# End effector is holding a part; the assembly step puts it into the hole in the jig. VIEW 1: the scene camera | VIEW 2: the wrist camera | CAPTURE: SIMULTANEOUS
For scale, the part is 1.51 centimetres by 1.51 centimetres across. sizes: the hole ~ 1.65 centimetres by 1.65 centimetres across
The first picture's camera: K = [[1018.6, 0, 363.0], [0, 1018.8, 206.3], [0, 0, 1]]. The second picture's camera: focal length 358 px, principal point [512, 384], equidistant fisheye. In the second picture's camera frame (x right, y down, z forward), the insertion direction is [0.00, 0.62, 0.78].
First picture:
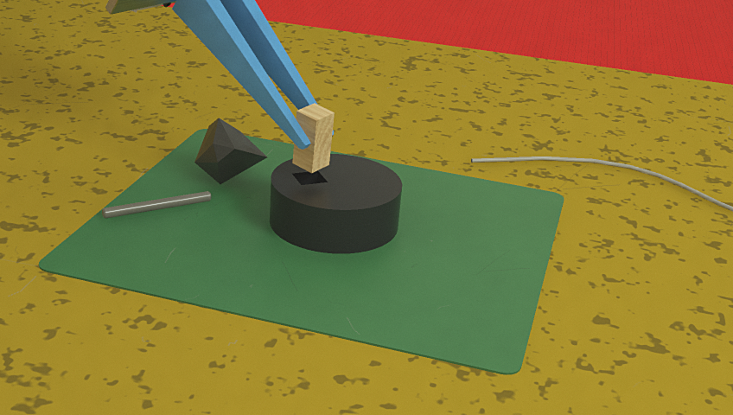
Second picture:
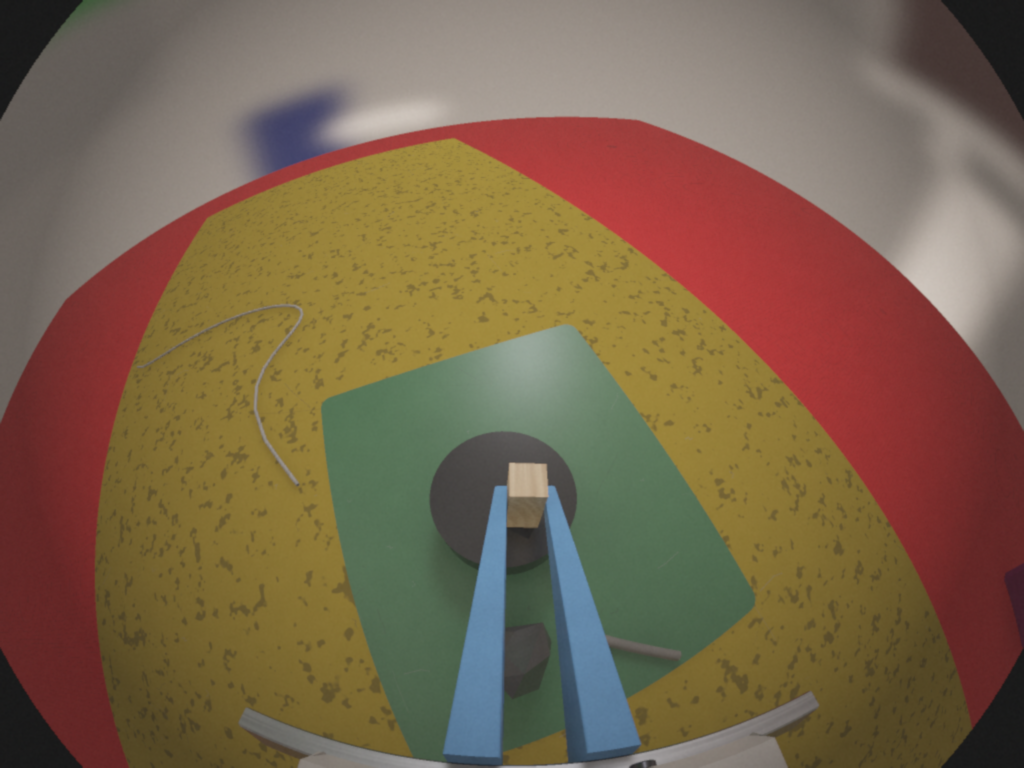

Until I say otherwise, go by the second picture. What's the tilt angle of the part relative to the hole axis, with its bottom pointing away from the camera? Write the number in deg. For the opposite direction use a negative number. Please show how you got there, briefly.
Bottom at [521, 512]
30 mm back along its center line: [527, 484]
If it were straight, that would be at [523, 490]
The difference has a component of 6.3 px away from the camera
At about 2.25 px/mm, that's 6.3 / 2.25 = 2.8 mm
Its back end leans asin(2.8 / 30) = 5° that way, so its bottom points towards the camera
Answer: -5
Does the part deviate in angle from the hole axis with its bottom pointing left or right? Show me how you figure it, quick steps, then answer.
Bottom at [521, 512]
30 mm back along its center line: [527, 484]
If it were straight, that would be at [523, 490]
The difference has a component of 3.7 px right
At about 2.46 px/mm, that's 3.7 / 2.46 = 1.5 mm
Its back end leans asin(1.5 / 30) = 3° that way, so its bottom points left
Answer: left
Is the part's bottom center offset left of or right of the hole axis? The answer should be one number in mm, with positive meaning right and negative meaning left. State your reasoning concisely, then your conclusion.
Bottom at [521, 512], hole at [521, 518]
Gap along the axis ≈ 8.9 mm
Pushed straight in, it lands at [520, 518]
Its miss has a component of 0.6 px left
Scale that way ≈ 2.0 px/mm
Offset = 0.6 / 2.0 = 0.3 mm
Answer: -0.3
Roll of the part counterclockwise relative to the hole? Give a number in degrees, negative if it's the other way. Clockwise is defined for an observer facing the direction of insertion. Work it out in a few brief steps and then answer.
Across its bottom, its midline runs from [505, 512] to [537, 512]
Matched to the hole, that would run from [507, 505] to [535, 519]
So it's rolled about 28° counterclockwise
Answer: 28
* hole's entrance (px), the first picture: [309, 177]
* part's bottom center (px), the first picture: [310, 163]
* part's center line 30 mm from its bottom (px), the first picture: [315, 118]
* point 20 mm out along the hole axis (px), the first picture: [311, 146]
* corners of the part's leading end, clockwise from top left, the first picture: [292, 163], [309, 154], [329, 164], [311, 173]
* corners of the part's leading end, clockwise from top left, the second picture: [505, 498], [536, 498], [537, 527], [505, 526]
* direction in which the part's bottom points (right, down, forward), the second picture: [-0.06, 0.69, 0.72]
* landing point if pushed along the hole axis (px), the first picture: [310, 177]
